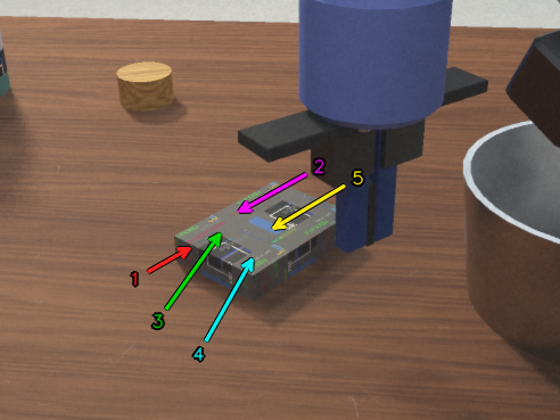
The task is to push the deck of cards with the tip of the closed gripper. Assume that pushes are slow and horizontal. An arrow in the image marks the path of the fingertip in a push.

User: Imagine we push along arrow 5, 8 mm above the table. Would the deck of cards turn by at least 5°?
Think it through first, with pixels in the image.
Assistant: The push goes from [343, 186] to [274, 227].
In the image, it goes mostly left.
The center of mass is at [265, 236].
The push's line passes through the center of mass.
Pushing left, through the center of mass, slides it with almost no turn.
Answer: No.
